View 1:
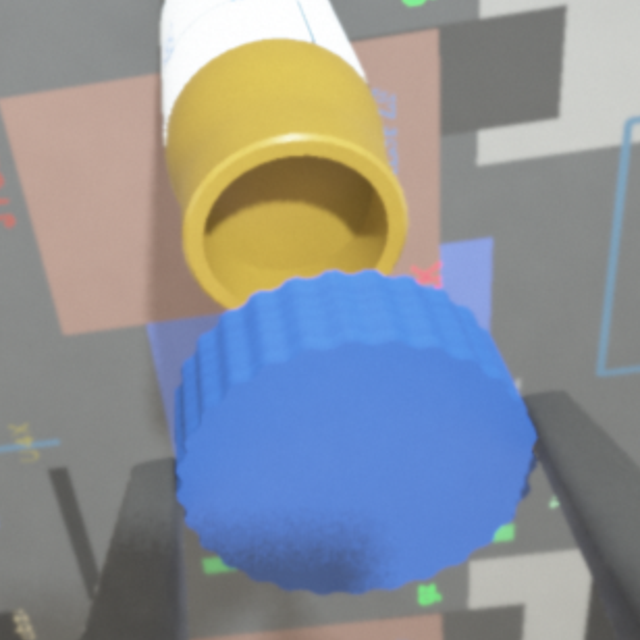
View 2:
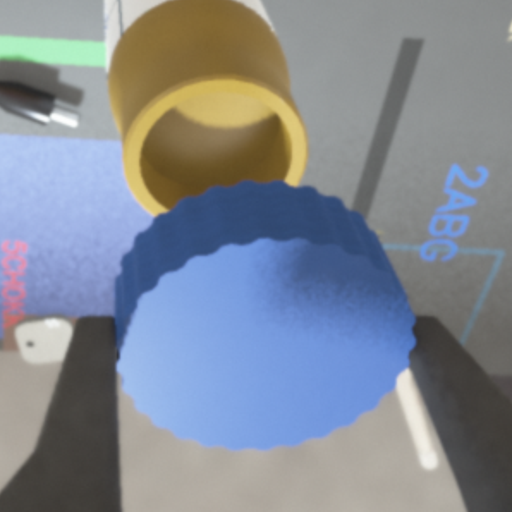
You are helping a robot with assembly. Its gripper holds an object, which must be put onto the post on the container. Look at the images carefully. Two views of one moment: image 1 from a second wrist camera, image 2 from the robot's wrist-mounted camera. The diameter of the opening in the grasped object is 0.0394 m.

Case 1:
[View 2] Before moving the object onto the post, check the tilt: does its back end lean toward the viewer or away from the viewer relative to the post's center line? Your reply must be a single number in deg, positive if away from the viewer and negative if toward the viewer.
0
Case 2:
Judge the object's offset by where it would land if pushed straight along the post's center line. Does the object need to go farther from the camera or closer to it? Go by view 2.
Farther from the camera, by 0.7 mm.
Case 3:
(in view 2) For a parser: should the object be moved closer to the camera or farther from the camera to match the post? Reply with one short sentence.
It should be moved farther from the camera.
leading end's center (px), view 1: (336, 403)
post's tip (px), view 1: (295, 237)
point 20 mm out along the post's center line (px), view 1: (312, 308)
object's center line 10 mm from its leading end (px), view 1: (349, 458)
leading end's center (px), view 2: (248, 291)
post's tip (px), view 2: (215, 160)
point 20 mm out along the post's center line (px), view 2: (230, 218)
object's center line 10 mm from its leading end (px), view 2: (259, 337)
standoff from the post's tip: 40.3 mm
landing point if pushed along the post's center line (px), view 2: (215, 157)
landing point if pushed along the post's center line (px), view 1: (296, 240)
